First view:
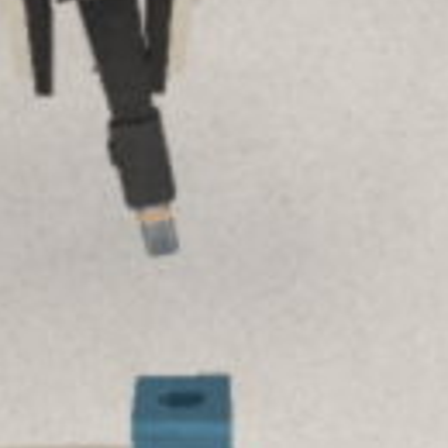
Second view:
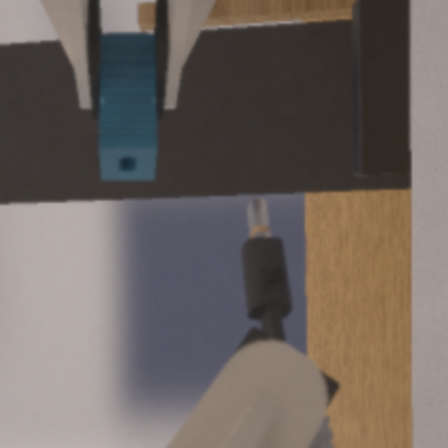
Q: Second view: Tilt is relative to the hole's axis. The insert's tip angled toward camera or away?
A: away
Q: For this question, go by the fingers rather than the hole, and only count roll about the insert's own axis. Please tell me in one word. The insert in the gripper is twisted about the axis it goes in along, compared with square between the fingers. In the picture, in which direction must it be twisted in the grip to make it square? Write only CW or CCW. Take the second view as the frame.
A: CCW
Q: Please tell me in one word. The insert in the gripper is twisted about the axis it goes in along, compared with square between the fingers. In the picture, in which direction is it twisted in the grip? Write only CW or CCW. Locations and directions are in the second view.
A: CW
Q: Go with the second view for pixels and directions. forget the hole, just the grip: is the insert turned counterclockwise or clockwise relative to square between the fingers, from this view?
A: clockwise
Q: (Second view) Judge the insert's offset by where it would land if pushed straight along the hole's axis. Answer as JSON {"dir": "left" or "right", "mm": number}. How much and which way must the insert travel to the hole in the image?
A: {"dir": "left", "mm": 23.2}
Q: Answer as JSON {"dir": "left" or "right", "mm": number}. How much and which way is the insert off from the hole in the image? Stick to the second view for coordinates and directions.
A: {"dir": "right", "mm": 23.2}
